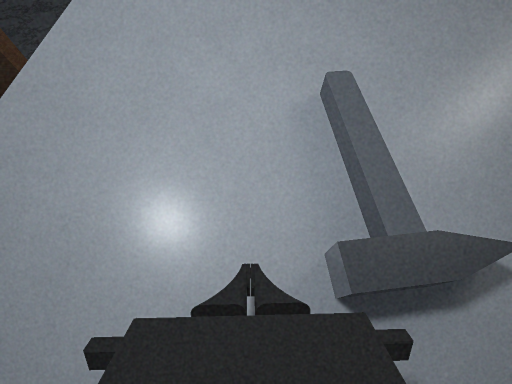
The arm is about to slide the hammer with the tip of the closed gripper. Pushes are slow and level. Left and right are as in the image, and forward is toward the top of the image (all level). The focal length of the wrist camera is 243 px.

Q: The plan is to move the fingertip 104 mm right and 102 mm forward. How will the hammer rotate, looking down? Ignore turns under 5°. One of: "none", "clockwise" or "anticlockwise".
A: clockwise

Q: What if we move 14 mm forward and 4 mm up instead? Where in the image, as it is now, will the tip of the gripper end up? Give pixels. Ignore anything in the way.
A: (250, 241)

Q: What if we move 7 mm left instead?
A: (238, 267)
